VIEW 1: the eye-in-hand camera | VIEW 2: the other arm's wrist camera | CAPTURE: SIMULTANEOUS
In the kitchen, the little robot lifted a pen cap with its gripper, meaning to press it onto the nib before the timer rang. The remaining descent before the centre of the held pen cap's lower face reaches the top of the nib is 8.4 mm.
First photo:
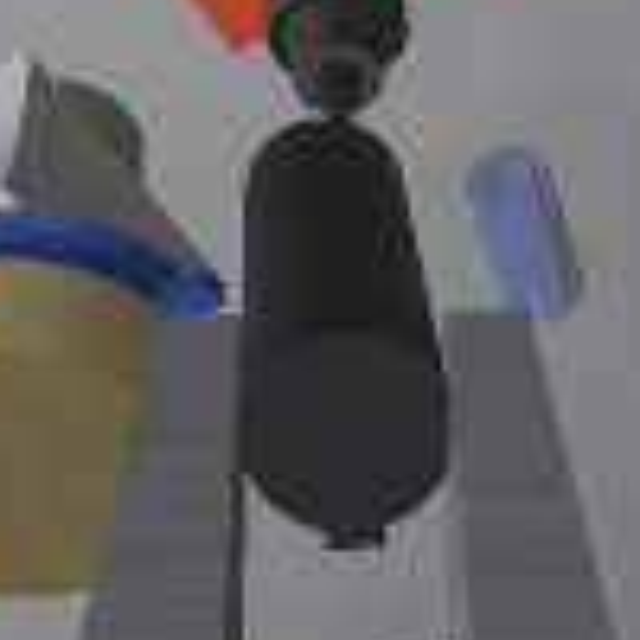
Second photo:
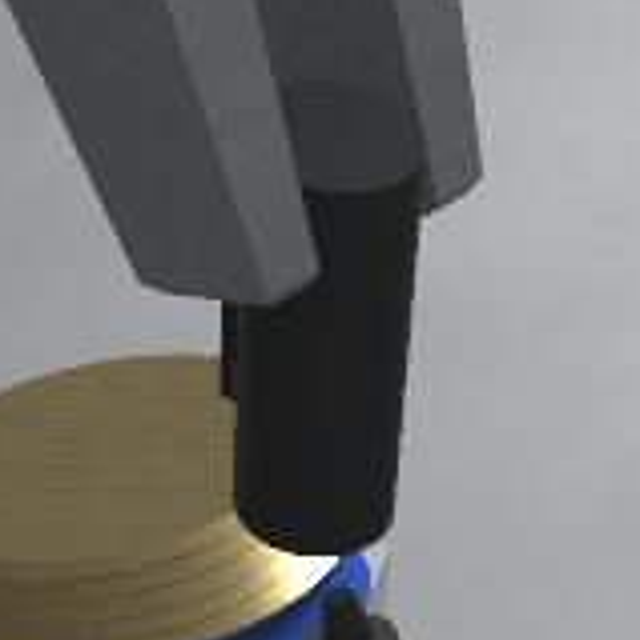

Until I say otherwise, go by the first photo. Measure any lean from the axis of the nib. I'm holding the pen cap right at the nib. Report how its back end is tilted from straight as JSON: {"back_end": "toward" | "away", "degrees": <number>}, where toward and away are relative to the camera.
{"back_end": "toward", "degrees": 20}
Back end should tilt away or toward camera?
away
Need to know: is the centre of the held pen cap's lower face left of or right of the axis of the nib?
left
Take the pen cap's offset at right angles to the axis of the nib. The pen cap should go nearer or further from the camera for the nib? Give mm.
Nearer, 2.4 mm.
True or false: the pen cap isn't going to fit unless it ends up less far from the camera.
True
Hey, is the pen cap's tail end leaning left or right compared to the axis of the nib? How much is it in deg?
2° right
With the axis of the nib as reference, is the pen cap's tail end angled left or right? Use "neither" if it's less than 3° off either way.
neither
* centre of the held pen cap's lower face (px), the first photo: [324, 192]
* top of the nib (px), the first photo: [339, 112]
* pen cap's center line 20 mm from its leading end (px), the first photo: [333, 288]
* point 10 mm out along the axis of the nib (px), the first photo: [342, 184]
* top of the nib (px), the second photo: [338, 594]
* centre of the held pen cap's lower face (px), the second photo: [313, 504]
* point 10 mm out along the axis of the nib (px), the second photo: [317, 503]
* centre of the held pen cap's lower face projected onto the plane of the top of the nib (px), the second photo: [331, 580]
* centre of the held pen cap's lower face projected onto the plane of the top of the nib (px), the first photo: [322, 132]
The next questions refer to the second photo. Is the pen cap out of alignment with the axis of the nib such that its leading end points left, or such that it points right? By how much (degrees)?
12° left
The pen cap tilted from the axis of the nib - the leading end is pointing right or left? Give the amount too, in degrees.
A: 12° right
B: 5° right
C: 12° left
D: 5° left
C
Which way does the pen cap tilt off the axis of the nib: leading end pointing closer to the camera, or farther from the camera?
farther
